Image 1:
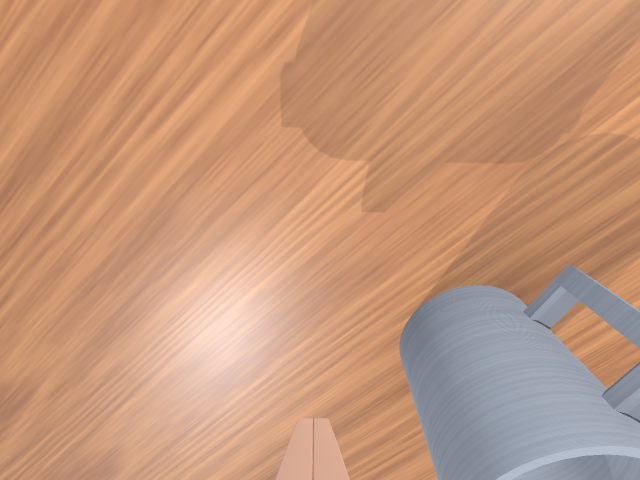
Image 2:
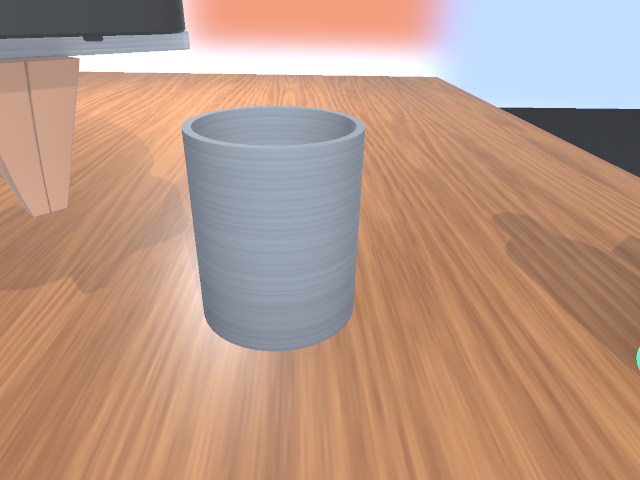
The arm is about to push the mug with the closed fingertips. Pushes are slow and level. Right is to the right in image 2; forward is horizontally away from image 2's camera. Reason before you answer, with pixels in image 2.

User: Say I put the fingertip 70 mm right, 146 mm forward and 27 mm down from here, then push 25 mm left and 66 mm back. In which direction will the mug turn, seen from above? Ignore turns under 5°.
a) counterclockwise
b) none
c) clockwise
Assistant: Center of mass: [274, 227]
Path: [289, 160] to [232, 198]
Looking along the push, its line passes 31 mm right of the center of mass.
Pushing on the right turns it counterclockwise.
Answer: a
